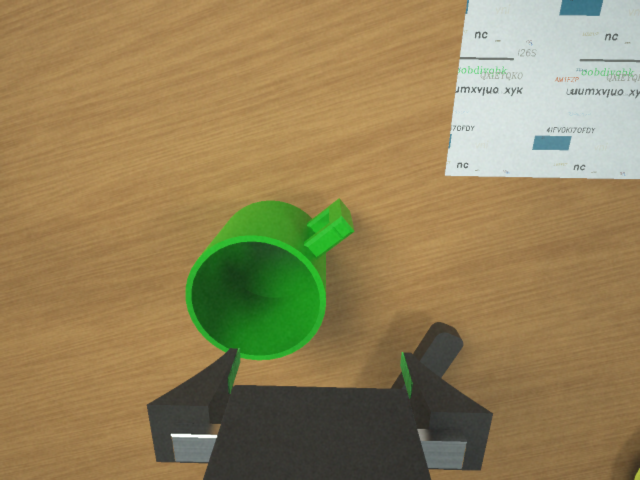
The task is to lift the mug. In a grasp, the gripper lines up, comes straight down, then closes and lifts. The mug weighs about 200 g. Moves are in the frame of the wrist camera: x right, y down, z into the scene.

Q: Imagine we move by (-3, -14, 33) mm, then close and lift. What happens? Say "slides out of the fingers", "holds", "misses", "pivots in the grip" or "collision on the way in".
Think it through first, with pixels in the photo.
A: Open fingertips: (246, 313) and (383, 316)
Their height above the table: 82 mm
Way in: clear.
Between the pads: nothing. They close 5 mm short of it.
Answer: misses

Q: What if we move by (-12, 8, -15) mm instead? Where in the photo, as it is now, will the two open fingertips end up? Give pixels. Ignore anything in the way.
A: (204, 382) and (379, 387)

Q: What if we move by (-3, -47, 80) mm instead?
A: (260, 251) and (372, 254)

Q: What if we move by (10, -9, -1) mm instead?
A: (260, 337) and (422, 341)

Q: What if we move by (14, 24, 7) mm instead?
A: (271, 398) and (426, 402)
